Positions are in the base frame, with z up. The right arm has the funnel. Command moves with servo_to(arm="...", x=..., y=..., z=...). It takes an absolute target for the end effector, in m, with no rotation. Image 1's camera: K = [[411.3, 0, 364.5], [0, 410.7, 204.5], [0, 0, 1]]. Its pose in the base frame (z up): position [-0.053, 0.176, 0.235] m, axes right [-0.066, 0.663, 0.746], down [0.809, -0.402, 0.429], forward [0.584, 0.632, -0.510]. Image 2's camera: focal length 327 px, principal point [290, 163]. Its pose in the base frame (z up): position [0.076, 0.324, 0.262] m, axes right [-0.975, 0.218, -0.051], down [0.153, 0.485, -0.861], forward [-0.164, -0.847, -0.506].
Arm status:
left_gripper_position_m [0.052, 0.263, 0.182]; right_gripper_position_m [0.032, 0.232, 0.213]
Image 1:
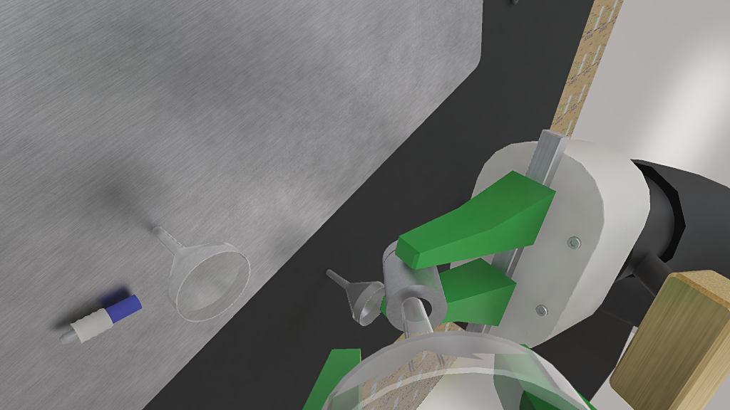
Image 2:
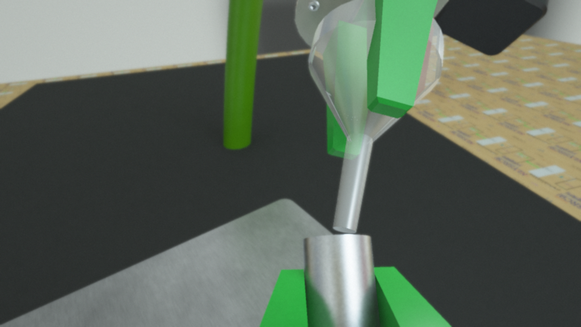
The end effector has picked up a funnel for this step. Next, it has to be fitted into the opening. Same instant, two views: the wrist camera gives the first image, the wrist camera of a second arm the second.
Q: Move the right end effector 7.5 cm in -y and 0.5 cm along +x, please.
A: servo_to(arm="right", x=0.037, y=0.157, z=0.213)
